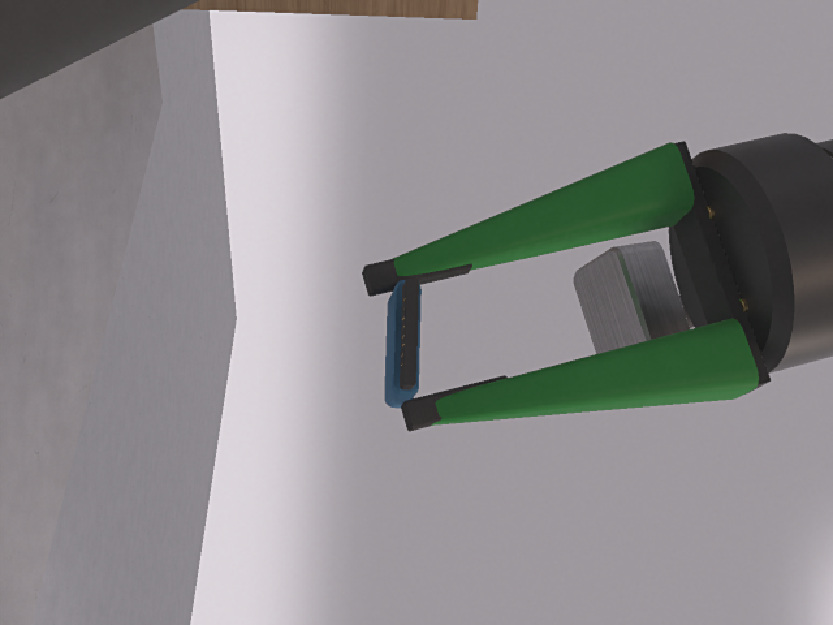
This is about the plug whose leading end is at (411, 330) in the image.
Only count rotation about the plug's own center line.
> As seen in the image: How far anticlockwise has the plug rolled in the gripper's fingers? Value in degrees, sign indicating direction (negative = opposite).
-18
